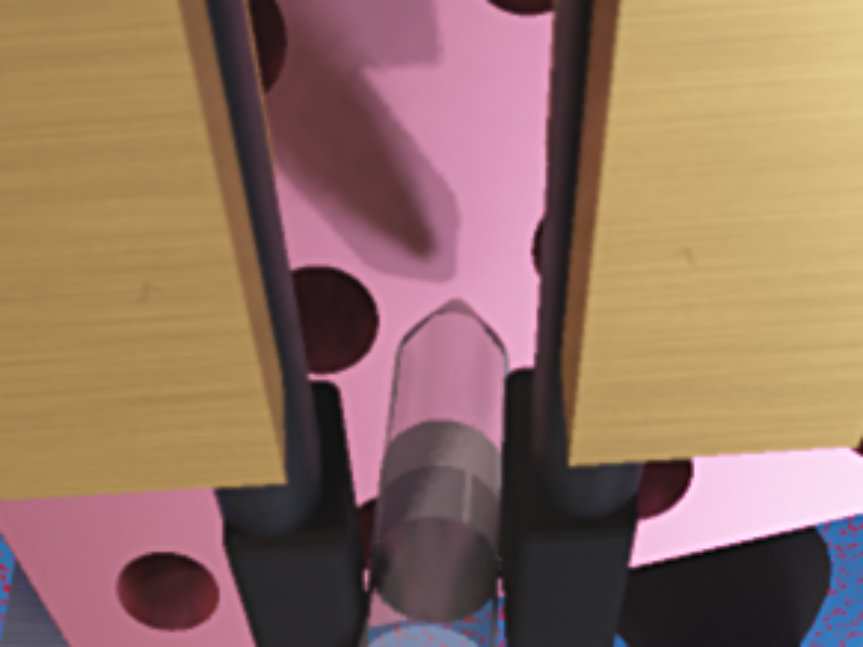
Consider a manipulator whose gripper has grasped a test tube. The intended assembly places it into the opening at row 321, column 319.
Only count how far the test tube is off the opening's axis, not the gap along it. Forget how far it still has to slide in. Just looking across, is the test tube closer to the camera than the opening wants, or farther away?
closer
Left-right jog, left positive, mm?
15.1 mm
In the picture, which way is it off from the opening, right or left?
right
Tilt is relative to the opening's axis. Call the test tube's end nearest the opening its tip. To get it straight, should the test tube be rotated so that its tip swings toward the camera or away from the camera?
Toward the camera
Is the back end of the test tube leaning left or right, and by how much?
Left, 5°
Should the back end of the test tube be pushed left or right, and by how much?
Right, 5°
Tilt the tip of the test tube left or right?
Left
